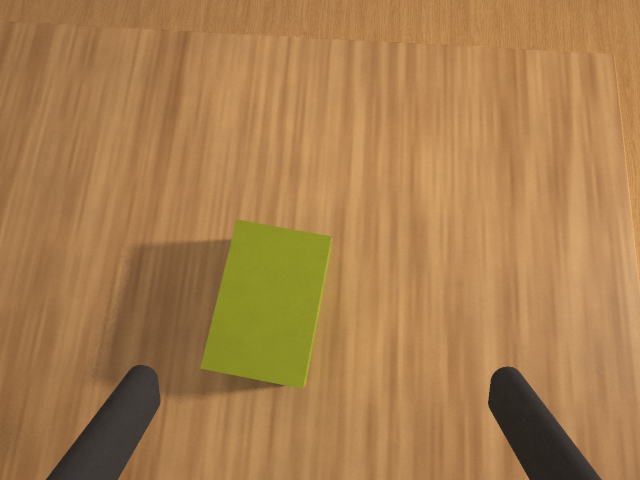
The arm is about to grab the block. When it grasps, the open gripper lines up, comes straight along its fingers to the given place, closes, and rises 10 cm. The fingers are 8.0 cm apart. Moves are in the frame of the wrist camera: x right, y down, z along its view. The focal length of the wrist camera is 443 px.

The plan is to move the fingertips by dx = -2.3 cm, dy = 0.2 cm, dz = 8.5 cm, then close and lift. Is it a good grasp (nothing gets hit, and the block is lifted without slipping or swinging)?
Yes.

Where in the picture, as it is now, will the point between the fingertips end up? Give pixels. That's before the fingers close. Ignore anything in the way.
(268, 326)
